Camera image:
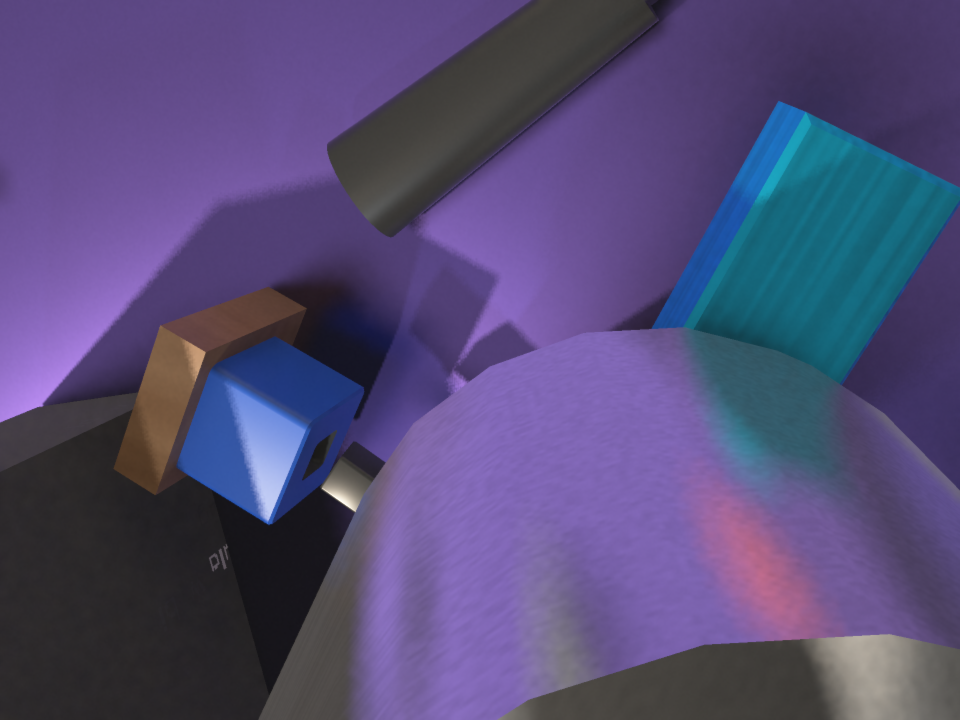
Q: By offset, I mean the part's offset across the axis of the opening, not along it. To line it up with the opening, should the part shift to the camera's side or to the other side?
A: the other side

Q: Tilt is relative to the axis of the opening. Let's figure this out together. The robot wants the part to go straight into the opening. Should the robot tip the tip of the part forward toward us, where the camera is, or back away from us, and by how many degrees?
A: Back away from us, 11 degrees.

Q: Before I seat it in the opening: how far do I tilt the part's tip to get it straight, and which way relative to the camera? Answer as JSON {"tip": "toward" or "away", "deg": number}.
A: {"tip": "away", "deg": 11}

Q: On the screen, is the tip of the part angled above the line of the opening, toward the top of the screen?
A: Yes

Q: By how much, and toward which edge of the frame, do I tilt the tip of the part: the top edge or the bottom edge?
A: 4° toward the bottom edge
